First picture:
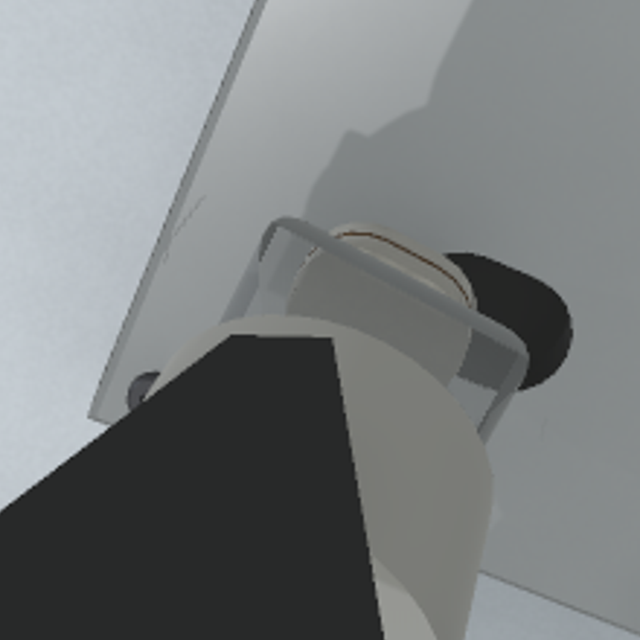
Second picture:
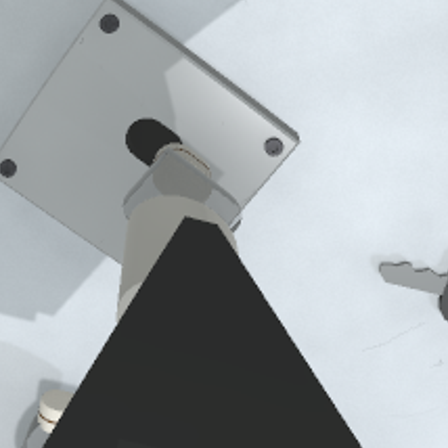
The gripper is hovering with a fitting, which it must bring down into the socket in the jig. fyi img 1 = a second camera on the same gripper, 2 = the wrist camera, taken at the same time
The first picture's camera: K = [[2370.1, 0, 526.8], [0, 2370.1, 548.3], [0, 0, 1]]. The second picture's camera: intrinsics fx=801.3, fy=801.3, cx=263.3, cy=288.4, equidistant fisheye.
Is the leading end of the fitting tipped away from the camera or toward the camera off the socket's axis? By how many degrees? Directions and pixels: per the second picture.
Toward, 3.6°

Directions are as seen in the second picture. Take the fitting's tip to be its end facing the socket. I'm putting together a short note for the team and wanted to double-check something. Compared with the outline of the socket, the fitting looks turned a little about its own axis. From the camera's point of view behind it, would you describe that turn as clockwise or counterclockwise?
Clockwise

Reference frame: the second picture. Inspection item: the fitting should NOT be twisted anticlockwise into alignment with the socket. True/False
False

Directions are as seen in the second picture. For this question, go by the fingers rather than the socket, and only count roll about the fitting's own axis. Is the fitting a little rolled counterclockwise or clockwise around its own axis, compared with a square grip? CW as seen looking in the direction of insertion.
Clockwise

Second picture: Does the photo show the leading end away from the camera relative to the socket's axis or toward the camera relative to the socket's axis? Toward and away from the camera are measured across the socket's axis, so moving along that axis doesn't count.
Away

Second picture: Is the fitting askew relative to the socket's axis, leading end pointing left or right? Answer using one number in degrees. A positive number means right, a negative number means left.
-5.3

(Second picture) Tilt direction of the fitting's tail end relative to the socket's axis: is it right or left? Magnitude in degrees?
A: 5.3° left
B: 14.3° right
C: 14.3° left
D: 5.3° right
D

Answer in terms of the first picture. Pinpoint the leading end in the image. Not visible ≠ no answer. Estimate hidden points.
(390, 294)

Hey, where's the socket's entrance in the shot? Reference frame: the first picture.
(485, 323)

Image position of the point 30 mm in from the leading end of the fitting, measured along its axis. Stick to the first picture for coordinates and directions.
(348, 394)

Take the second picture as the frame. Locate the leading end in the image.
(182, 167)

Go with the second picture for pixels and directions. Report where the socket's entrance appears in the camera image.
(154, 144)

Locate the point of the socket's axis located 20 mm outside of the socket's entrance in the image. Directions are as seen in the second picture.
(146, 166)

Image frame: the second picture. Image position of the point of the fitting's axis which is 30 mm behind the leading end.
(182, 214)

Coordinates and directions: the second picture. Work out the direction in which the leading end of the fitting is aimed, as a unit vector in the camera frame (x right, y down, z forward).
[-0.09, -0.53, 0.84]

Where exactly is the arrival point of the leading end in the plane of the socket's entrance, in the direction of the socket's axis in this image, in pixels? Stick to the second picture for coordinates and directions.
(183, 165)

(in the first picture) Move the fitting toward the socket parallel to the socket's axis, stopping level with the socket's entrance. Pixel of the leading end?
(390, 284)

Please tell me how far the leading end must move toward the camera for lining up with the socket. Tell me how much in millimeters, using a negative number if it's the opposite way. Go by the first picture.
-4

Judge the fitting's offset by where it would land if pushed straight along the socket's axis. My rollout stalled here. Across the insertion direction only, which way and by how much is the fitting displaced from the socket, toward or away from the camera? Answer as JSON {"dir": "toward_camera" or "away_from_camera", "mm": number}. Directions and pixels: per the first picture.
{"dir": "toward_camera", "mm": 4}
